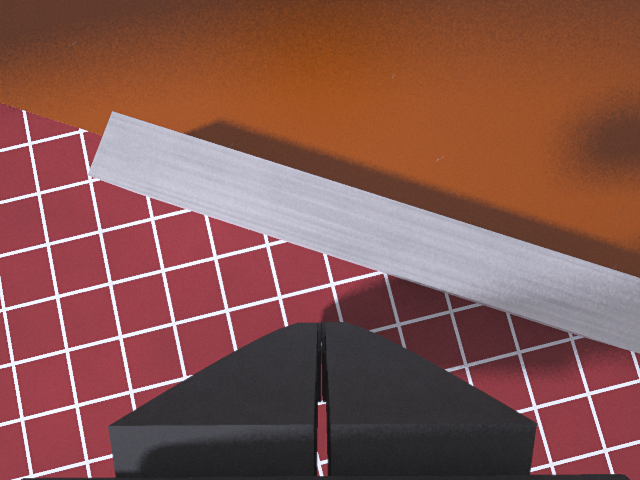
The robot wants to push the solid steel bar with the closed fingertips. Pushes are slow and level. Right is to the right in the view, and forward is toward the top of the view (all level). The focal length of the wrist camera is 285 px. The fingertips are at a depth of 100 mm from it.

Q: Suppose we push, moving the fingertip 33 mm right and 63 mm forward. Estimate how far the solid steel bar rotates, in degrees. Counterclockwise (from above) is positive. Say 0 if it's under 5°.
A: 18

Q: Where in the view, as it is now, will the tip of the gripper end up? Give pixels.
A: [410, 168]

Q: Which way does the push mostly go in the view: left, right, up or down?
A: up

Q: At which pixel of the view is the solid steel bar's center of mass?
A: [363, 232]

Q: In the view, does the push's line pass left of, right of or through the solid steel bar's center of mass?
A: Right of it
